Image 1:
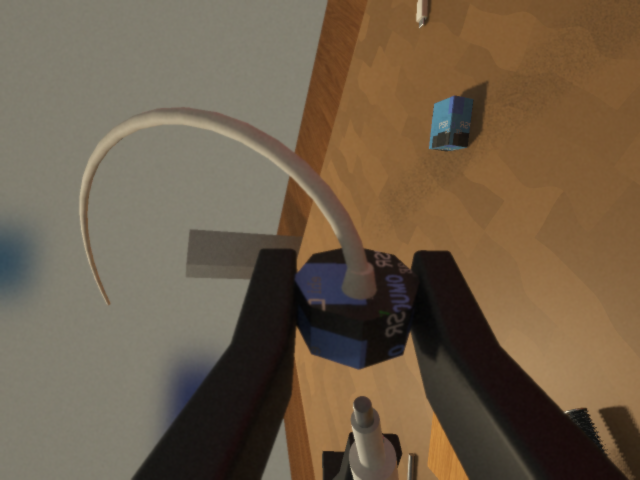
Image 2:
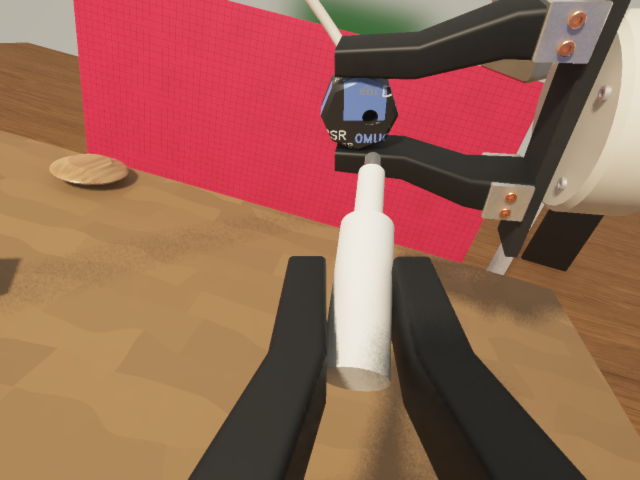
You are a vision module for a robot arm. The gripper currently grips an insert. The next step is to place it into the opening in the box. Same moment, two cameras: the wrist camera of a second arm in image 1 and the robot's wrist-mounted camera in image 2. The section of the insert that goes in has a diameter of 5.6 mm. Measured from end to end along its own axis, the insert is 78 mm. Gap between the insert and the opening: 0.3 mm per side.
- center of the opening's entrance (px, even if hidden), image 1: [354, 339]
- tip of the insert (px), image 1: [362, 404]
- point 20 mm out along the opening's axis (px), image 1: [350, 390]
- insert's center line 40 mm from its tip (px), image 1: [374, 466]
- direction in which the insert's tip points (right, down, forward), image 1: [-0.17, -0.80, -0.57]
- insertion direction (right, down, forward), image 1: [0.01, -0.87, -0.50]
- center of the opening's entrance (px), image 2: [370, 117]
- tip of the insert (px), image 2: [373, 158]
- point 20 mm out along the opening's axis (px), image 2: [372, 140]
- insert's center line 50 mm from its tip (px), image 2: [363, 276]
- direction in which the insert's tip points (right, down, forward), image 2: [0.14, -0.78, 0.61]
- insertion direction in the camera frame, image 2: [0.05, -0.66, 0.75]
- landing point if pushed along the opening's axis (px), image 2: [369, 126]
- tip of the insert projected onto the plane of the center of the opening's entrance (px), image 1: [369, 339]
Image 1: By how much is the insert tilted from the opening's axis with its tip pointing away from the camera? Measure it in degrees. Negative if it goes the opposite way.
-7
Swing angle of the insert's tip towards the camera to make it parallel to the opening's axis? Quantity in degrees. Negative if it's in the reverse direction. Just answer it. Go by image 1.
-7
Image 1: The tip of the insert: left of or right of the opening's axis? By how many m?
right, 0.0037 m
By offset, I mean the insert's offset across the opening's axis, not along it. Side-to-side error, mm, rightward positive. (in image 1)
3.7 mm
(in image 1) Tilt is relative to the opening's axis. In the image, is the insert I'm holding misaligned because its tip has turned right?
No
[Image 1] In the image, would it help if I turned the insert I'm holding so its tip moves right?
Yes
